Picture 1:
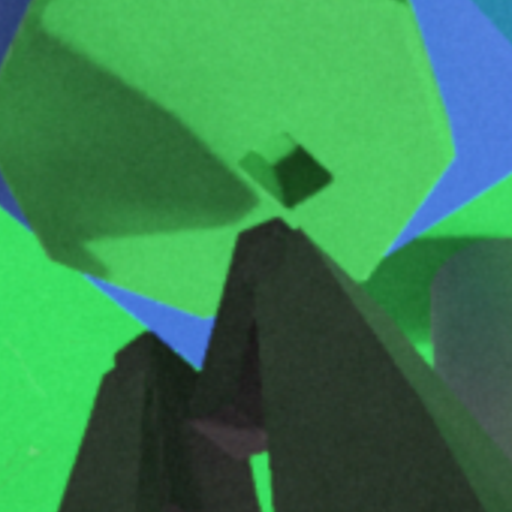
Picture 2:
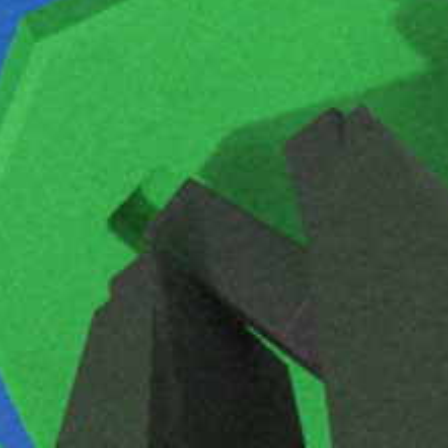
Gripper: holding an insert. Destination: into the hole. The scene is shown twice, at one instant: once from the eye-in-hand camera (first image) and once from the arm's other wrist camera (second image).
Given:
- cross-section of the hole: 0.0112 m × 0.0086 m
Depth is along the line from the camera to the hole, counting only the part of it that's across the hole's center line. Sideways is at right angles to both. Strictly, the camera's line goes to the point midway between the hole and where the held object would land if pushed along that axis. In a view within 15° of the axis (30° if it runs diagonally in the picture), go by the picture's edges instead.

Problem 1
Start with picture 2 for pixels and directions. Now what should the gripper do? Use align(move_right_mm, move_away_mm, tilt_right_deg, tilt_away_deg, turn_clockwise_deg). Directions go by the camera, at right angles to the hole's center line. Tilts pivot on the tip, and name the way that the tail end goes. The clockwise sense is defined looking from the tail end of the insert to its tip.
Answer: align(-2.0, 3.6, -13, 5, -2)
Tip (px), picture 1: [281, 244]
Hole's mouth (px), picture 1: [285, 171]
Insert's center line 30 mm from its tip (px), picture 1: [233, 433]
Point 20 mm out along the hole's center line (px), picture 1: [285, 270]
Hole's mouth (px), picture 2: [170, 226]
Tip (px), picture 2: [197, 235]
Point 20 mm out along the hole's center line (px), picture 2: [222, 324]
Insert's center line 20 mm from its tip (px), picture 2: [290, 299]
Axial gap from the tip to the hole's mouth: 10.4 mm
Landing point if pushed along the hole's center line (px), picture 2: [172, 189]
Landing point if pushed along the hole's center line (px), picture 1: [281, 195]
